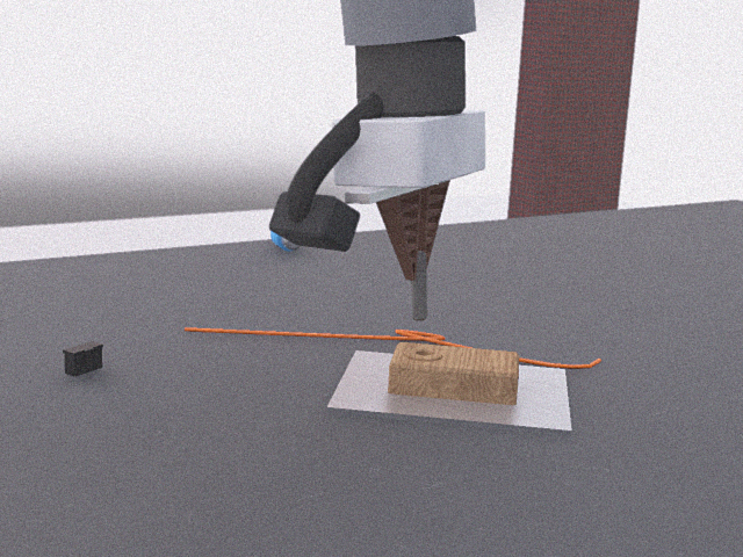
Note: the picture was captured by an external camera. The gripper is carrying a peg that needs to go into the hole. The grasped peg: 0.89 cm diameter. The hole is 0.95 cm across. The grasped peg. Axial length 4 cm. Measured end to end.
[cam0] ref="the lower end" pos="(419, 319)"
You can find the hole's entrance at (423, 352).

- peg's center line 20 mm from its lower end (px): (419, 285)
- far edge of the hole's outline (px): (423, 349)
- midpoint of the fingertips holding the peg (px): (415, 277)
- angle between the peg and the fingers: 0 degrees
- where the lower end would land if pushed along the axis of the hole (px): (418, 351)

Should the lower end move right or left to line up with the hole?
right

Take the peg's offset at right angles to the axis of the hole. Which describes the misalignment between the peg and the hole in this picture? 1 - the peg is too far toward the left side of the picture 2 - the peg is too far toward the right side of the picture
1

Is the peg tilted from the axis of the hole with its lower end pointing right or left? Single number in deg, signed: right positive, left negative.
5

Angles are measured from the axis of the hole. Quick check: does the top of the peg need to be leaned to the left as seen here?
No.

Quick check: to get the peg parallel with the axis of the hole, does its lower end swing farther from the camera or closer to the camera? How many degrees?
2 degrees farther
